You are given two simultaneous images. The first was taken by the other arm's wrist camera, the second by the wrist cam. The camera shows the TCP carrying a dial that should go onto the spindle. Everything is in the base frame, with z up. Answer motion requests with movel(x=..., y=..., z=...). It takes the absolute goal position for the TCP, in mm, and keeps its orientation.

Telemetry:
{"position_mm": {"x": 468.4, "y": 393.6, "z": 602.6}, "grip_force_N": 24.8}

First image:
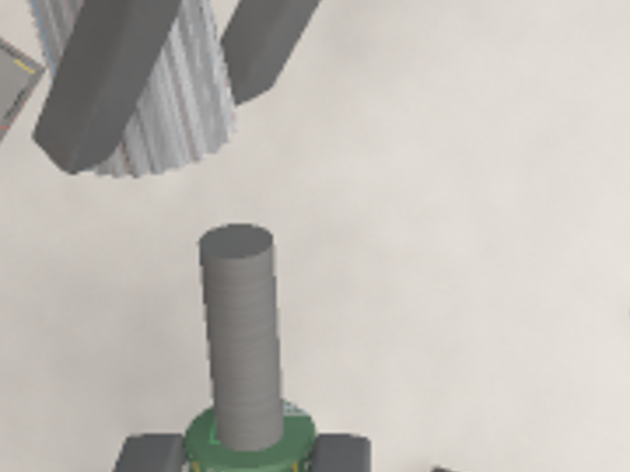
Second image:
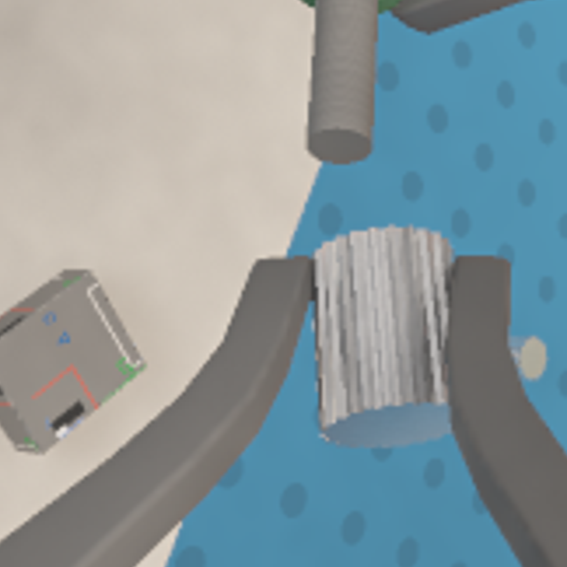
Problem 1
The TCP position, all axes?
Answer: {"x": 468.4, "y": 393.6, "z": 602.6}
